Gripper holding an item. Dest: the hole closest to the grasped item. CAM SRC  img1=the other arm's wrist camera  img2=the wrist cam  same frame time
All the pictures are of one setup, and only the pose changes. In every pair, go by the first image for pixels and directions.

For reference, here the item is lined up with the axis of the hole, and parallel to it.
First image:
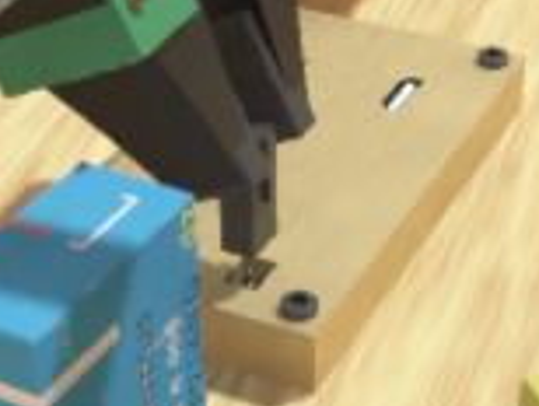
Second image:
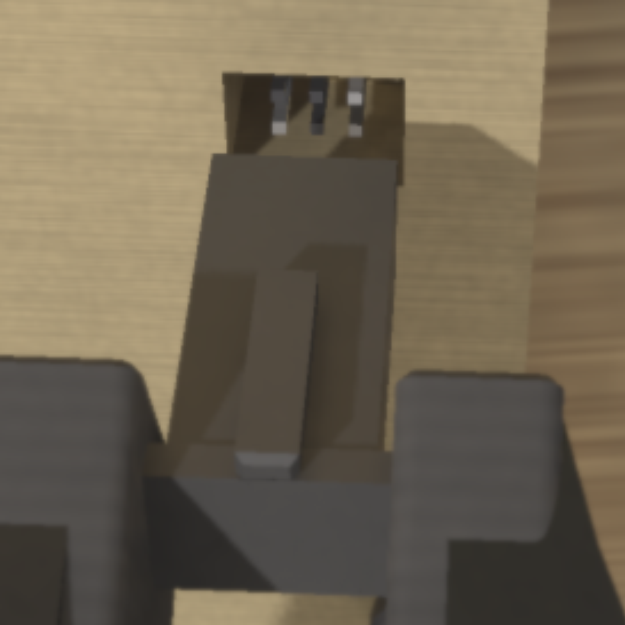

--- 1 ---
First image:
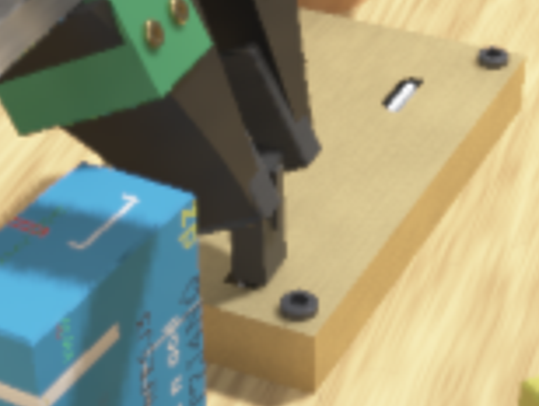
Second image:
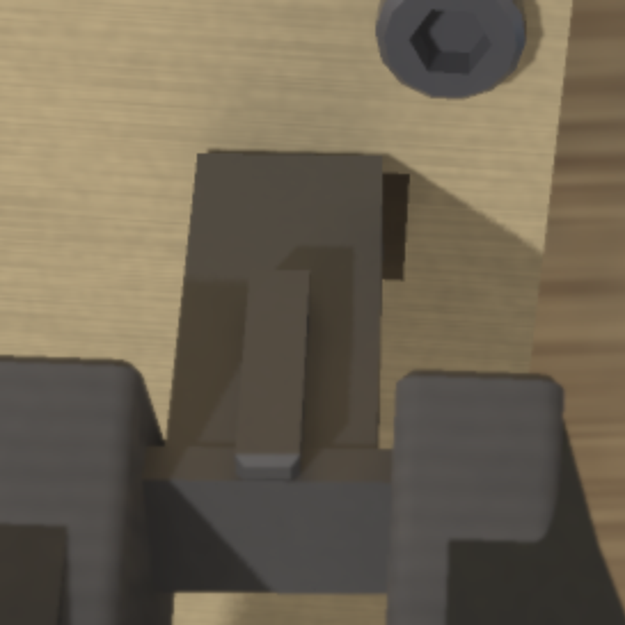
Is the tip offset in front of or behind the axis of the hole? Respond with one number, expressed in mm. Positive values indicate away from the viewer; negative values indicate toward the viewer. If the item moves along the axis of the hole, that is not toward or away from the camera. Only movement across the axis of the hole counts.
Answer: 0
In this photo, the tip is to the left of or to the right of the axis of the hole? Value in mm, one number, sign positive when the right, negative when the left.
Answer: +2
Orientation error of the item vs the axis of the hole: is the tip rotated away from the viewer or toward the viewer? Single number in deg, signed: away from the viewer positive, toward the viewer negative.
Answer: +1
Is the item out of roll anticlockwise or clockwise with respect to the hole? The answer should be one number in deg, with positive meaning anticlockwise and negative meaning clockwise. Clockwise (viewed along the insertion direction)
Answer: +2
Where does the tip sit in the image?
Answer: (259, 269)
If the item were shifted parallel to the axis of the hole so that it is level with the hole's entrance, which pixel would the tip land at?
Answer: (259, 270)
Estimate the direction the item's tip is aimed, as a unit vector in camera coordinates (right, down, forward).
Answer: [0.06, 0.77, 0.64]

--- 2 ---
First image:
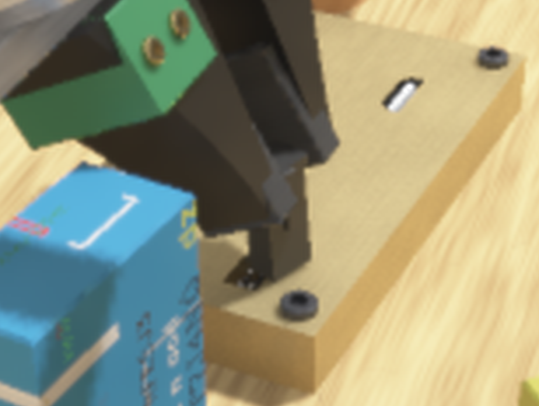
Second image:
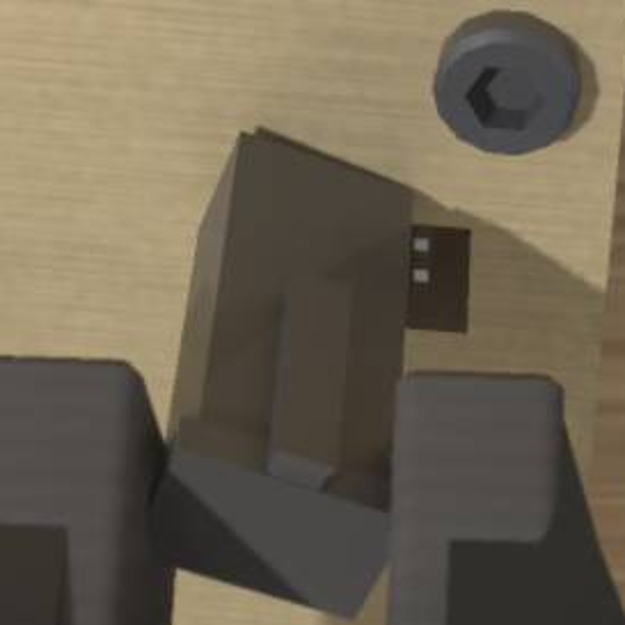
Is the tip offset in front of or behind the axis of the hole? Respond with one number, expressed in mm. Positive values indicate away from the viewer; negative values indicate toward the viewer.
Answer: +1
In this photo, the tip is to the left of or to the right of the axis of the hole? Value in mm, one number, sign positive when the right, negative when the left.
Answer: +5
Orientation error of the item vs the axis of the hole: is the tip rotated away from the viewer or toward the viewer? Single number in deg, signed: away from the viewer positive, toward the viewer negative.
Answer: +3
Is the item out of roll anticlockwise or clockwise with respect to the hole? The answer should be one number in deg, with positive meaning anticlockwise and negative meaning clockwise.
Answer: -22
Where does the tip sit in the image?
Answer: (281, 265)
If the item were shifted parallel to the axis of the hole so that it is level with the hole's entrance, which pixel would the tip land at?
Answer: (281, 267)
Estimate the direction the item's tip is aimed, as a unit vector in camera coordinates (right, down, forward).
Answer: [0.10, 0.75, 0.66]

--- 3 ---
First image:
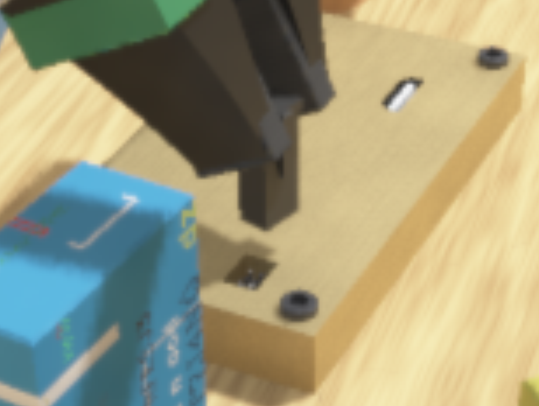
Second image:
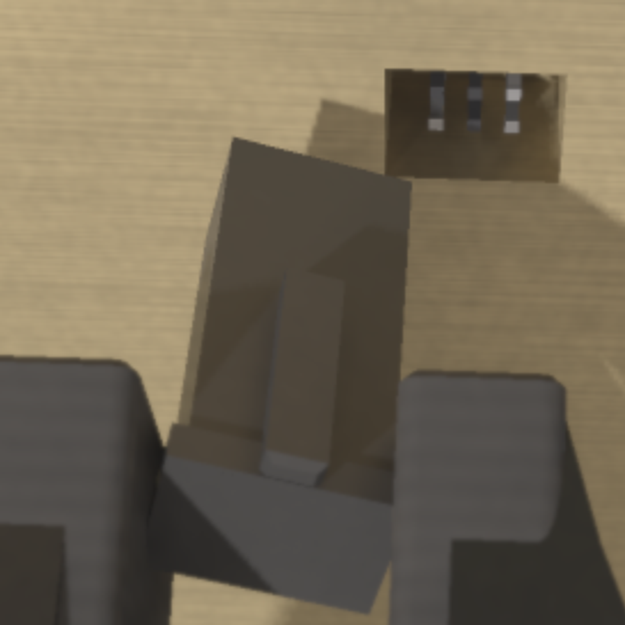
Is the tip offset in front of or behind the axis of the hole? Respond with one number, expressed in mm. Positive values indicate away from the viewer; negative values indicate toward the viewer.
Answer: +7
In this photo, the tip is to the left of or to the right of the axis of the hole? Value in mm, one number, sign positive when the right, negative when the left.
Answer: +4
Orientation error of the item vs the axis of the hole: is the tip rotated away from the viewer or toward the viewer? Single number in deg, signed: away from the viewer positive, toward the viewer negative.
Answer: 0
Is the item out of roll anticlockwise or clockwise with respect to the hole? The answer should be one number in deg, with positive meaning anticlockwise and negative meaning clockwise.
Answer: -15
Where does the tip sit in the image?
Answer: (269, 216)
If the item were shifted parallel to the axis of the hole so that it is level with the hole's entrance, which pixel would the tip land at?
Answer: (270, 247)
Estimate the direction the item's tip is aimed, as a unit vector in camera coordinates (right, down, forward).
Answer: [0.04, 0.79, 0.62]

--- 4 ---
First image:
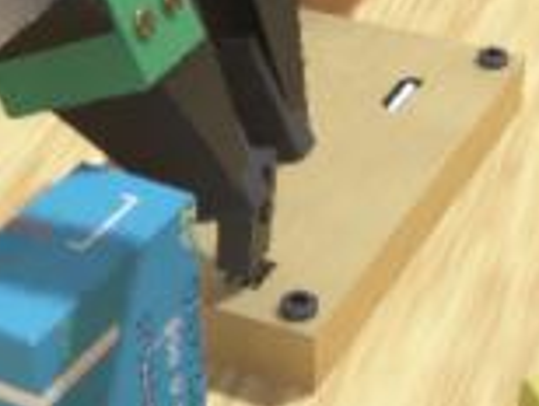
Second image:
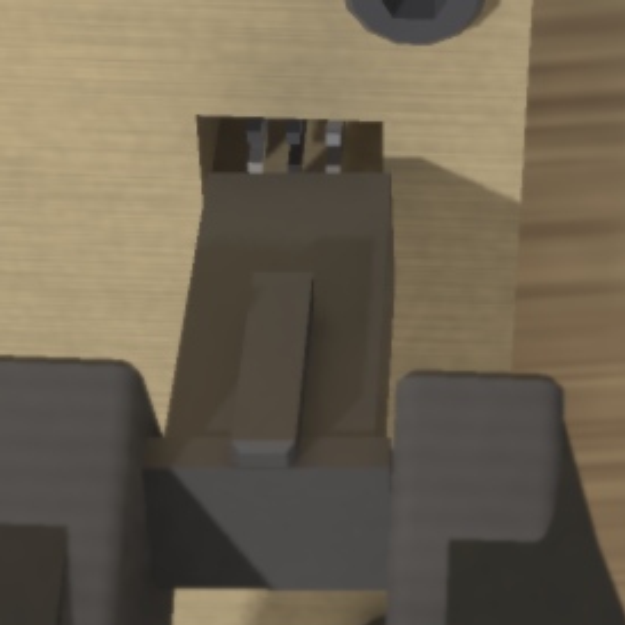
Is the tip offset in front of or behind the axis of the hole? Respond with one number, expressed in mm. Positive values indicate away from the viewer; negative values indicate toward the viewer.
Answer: 0
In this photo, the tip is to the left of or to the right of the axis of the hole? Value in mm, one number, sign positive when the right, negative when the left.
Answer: -1
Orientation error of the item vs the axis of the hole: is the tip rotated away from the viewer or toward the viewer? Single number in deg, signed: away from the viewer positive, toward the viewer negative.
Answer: +3
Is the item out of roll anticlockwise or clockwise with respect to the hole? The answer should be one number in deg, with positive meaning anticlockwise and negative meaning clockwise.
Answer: +2
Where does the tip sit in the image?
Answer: (242, 260)
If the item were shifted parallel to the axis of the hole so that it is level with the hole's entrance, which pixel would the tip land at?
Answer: (242, 272)
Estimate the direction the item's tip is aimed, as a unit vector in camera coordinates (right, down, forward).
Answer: [-0.04, 0.75, 0.66]

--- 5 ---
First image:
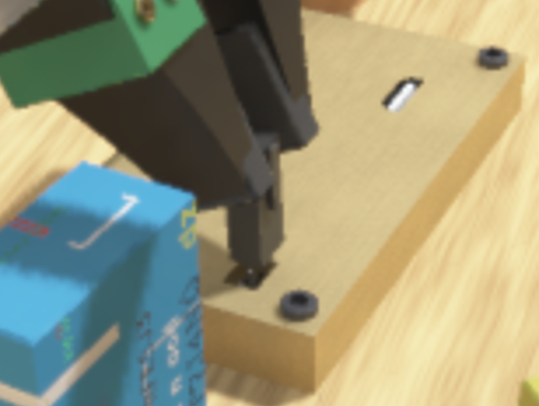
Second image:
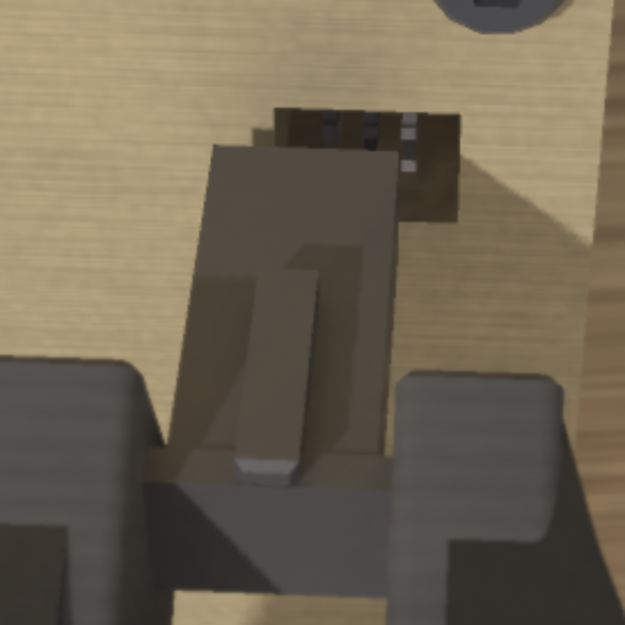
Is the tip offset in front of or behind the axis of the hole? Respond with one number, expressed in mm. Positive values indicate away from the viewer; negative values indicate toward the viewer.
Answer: +3
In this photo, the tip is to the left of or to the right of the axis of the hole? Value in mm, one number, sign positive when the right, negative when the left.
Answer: +1
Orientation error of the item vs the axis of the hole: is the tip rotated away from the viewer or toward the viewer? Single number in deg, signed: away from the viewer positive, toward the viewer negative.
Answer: -1
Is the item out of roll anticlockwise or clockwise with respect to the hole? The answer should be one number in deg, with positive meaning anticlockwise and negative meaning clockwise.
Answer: 0
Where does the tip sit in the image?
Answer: (257, 252)
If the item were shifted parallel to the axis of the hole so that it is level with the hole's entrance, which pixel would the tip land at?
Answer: (257, 263)
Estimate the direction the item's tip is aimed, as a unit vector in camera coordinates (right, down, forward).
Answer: [0.07, 0.80, 0.60]
